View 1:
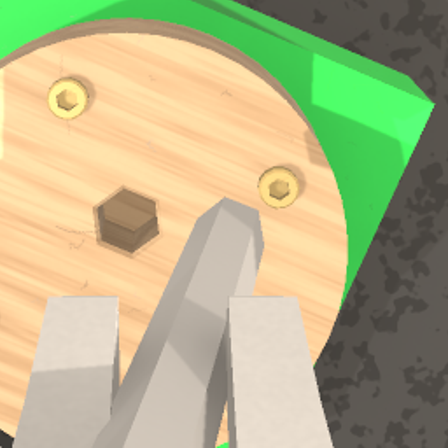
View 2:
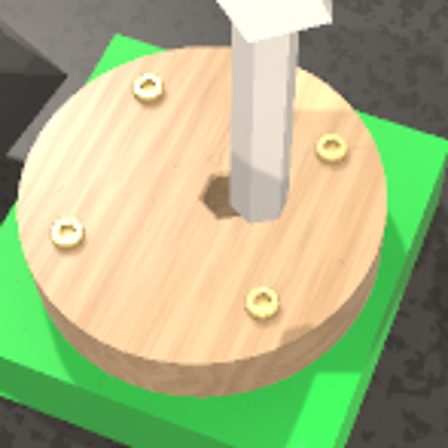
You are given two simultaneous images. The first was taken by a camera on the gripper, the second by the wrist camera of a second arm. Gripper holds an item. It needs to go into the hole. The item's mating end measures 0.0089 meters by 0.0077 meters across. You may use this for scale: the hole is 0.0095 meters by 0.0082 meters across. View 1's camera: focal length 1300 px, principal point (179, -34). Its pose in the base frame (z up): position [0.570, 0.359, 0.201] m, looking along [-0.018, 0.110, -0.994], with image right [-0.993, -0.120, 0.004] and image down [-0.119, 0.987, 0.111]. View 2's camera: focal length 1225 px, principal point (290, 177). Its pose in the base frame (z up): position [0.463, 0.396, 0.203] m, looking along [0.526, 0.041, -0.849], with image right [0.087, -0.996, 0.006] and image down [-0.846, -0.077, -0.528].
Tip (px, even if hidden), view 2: (259, 203)

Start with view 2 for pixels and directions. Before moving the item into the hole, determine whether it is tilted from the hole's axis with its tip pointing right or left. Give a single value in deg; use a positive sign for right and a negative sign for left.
-3

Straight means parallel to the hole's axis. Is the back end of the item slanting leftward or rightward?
It slants rightward.
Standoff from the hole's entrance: 20 mm
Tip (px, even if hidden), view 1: (231, 230)
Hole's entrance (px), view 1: (127, 222)
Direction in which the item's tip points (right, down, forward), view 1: [0.13, -0.07, 0.99]

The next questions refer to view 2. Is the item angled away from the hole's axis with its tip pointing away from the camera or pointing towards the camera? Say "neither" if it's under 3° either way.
Towards
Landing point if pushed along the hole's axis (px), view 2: (261, 264)

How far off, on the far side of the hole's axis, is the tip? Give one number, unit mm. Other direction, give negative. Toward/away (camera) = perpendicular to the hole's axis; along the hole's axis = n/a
-14

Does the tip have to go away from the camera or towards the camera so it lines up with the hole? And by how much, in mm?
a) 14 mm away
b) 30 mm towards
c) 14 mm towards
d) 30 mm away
a
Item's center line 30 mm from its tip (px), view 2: (264, 61)
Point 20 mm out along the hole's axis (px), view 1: (122, 271)
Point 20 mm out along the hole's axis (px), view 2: (224, 128)
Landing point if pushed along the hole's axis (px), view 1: (225, 186)
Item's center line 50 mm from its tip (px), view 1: (176, 386)
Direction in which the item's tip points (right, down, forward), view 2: [-0.04, 0.64, 0.77]
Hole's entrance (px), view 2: (229, 194)

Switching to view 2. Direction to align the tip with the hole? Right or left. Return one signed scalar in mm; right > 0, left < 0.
-5

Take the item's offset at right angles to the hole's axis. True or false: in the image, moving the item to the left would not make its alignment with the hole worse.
True

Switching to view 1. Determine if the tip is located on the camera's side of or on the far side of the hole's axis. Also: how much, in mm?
Camera's side, 5 mm

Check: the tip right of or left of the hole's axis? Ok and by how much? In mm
Right, 14 mm

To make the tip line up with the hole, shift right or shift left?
Left
